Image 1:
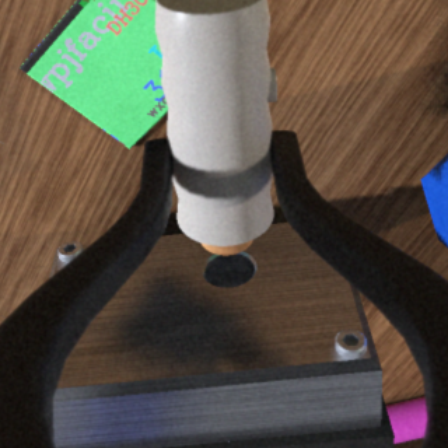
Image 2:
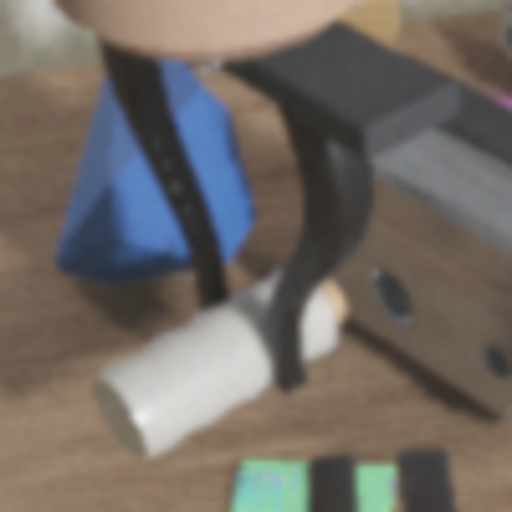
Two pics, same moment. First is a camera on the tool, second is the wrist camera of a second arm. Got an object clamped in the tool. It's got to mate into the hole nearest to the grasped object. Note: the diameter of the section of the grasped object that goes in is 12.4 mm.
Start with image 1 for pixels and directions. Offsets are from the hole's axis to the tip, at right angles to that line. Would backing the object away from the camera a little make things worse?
No
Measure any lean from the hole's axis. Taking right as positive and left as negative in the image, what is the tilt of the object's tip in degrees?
-3°
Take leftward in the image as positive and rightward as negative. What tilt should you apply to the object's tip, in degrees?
-3°
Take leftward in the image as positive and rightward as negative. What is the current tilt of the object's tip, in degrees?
3°
